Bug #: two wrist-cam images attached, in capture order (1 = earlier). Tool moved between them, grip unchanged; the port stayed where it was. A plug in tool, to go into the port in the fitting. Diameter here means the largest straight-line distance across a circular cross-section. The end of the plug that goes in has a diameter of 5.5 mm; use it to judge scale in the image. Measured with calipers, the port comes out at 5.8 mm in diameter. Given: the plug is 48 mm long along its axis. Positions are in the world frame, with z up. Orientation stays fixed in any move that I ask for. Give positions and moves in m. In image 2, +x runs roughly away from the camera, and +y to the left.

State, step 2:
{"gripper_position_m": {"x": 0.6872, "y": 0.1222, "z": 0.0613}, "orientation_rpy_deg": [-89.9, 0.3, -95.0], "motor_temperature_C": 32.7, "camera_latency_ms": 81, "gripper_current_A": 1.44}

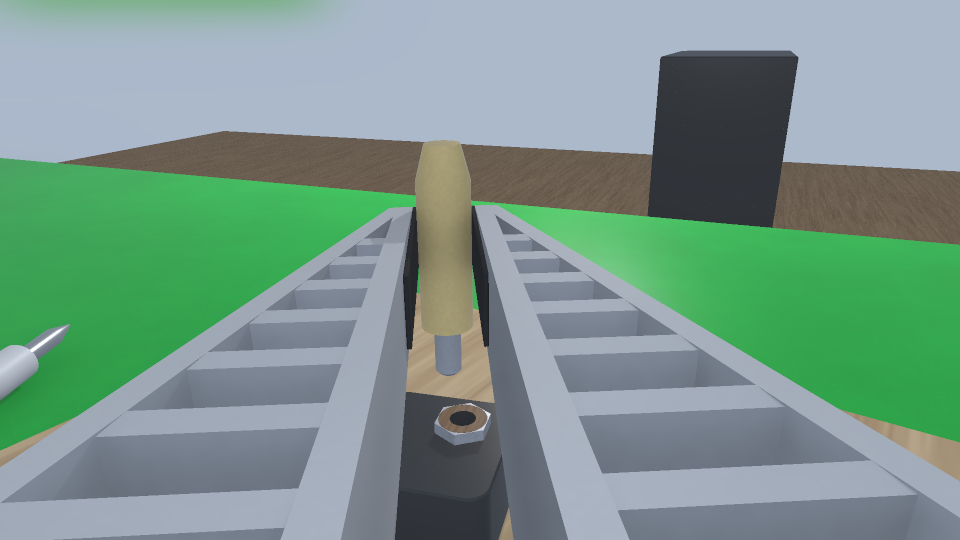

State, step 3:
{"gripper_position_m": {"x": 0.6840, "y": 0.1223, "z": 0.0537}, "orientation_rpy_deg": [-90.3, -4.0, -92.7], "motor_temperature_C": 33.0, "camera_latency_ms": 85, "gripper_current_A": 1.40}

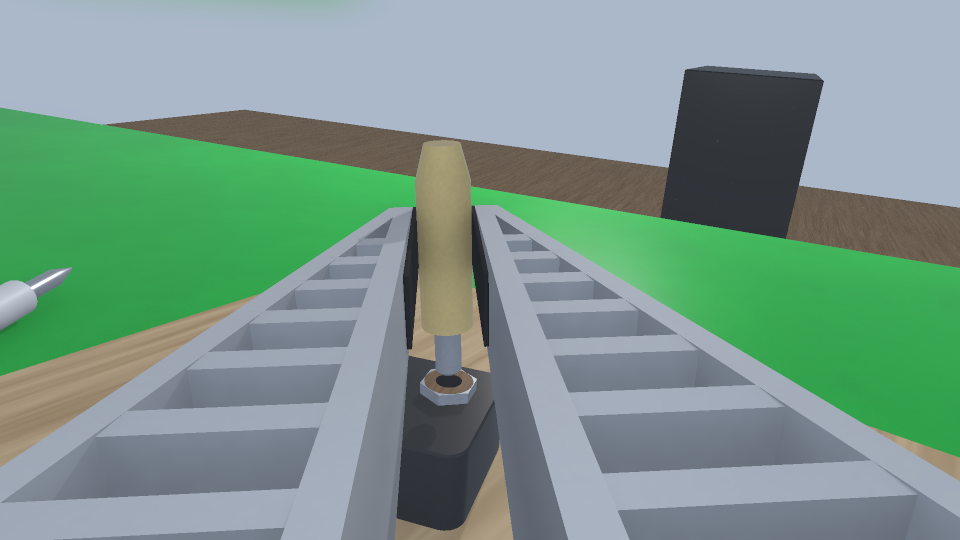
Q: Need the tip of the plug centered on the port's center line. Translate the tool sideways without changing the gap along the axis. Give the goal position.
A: {"x": 0.6868, "y": 0.1219, "z": 0.0537}
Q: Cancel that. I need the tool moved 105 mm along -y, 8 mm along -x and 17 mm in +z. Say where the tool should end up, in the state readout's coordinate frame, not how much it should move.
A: {"x": 0.6760, "y": 0.0173, "z": 0.0707}
